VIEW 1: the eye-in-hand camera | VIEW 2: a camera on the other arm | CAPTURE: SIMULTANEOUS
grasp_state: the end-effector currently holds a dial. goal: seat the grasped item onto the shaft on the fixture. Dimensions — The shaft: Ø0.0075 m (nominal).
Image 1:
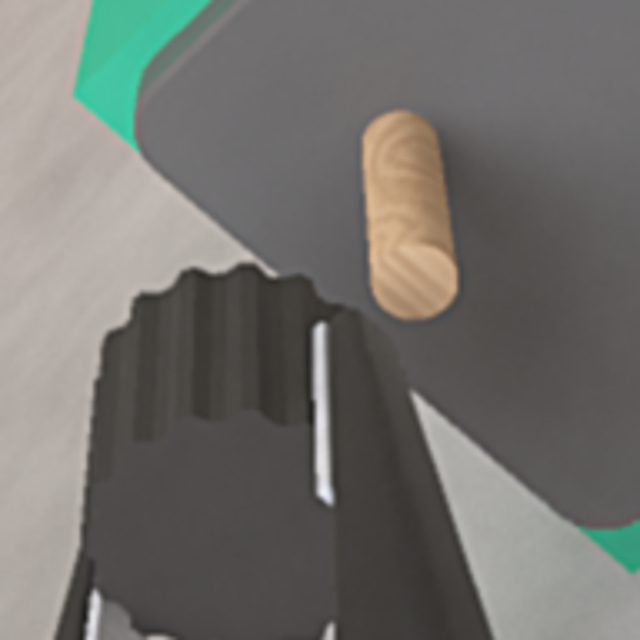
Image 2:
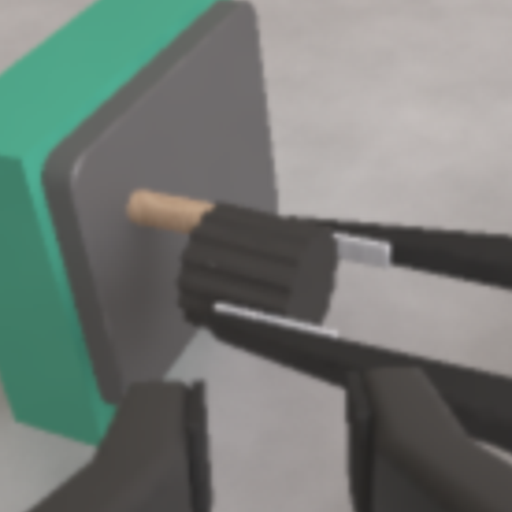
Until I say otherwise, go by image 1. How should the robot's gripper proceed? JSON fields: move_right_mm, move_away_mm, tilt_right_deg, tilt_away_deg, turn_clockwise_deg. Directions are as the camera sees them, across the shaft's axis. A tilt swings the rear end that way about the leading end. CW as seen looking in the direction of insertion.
{"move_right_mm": 16.1, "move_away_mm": -9.4, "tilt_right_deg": -1, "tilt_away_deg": -2, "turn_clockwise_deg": 0}
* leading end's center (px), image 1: (236, 383)
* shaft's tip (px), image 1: (414, 282)
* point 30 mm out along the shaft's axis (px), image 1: (435, 474)
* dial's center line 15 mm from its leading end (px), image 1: (236, 483)
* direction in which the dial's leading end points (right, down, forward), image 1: [0.00, -0.47, 0.88]
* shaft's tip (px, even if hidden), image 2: (247, 228)
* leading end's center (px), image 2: (208, 263)
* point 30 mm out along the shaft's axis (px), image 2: (380, 254)
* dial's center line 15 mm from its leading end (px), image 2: (276, 281)
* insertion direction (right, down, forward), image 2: [-0.90, -0.18, 0.40]
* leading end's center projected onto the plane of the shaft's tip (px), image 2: (205, 262)
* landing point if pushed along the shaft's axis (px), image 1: (236, 378)
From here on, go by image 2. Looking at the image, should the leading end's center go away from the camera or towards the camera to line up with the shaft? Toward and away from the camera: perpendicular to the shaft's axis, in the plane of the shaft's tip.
away
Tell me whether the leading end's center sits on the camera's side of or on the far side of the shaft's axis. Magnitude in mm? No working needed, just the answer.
16.5 mm to the camera's side
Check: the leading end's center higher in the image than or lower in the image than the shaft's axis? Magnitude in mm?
8.7 mm lower
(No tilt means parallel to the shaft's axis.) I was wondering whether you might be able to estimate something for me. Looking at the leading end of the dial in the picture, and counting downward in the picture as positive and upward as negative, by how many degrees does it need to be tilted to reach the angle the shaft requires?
+2°
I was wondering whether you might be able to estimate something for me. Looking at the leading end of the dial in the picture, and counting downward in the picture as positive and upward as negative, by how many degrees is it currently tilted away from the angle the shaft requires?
-2°
